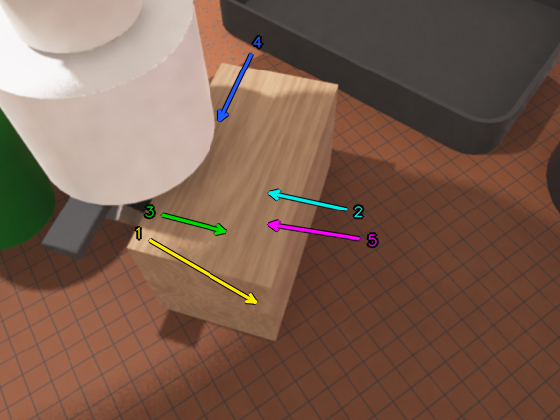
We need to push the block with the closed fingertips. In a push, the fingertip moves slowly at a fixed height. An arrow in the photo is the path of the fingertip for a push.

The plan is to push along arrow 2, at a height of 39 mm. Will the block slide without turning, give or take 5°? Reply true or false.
true
